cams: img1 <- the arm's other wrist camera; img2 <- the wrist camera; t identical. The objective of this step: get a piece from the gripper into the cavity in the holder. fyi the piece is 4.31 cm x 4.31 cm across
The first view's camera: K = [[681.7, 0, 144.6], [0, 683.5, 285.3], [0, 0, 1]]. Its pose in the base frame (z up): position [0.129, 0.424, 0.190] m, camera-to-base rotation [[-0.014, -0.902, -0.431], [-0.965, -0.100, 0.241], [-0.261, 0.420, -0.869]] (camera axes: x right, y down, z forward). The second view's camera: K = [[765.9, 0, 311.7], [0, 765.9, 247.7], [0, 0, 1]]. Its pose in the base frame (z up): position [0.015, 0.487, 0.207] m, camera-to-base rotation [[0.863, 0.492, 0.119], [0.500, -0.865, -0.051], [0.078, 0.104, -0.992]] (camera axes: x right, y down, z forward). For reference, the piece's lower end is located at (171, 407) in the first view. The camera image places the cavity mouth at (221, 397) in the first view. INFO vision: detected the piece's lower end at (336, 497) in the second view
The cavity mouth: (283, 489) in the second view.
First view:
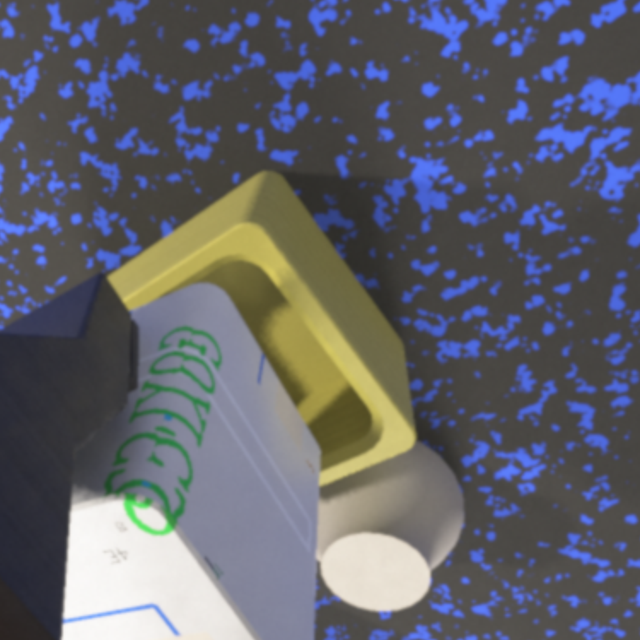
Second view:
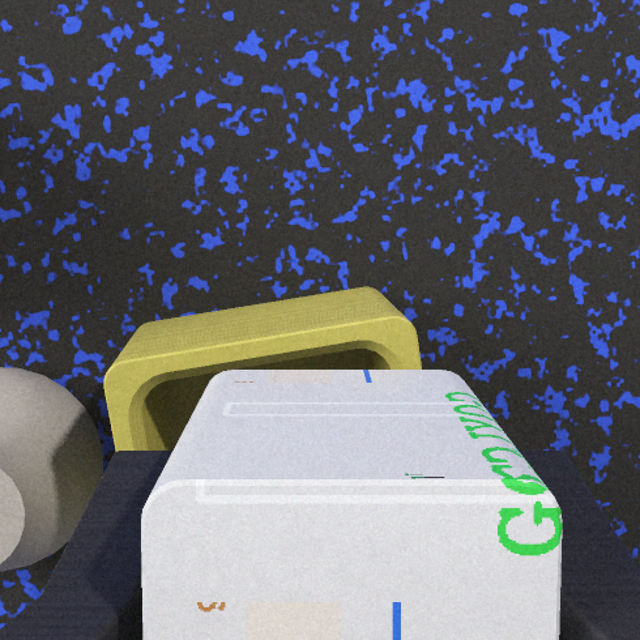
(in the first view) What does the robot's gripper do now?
Swing the piece's back end 2 degrees left and 4 degrees closer to the camera, pivoting on its leading end. Twist it 9 degrees counterclockwise, as seen from its back end. Shift the piece 8.6 mm right and 3.2 mm farther from the camera. Then slide it straight in.
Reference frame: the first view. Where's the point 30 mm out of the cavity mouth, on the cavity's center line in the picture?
(192, 498)
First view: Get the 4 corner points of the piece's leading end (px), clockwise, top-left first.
(24, 356), (215, 277), (325, 460), (138, 508)
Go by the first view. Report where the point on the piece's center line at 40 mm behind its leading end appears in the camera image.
(112, 592)
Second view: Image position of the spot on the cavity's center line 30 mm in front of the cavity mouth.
(291, 576)
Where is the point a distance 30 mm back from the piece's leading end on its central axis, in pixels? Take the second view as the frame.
(344, 593)
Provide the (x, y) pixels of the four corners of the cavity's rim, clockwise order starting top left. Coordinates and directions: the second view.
(134, 389), (389, 346), (423, 584), (178, 630)
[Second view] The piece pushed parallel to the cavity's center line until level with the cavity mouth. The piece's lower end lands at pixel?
(328, 467)
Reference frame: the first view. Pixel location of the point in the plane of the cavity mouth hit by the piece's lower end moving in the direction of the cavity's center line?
(186, 370)
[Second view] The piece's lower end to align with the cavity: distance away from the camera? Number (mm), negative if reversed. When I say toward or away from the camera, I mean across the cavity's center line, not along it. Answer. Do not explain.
2.5
